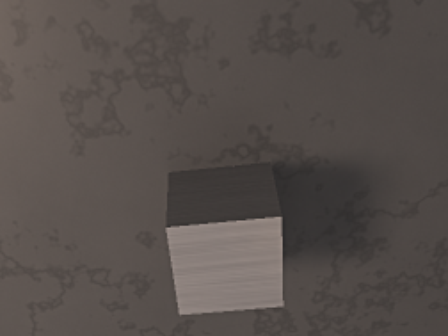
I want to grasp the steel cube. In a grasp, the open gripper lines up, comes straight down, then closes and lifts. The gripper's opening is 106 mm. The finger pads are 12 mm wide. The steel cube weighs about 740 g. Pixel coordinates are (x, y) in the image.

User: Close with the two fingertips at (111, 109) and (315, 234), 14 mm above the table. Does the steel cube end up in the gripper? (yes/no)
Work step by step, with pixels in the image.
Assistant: Way in: clear.
The fingers overlap it by 31 mm from their tips.
They meet a corner or a slope.
That's too steep for friction to hold.
Answer: no
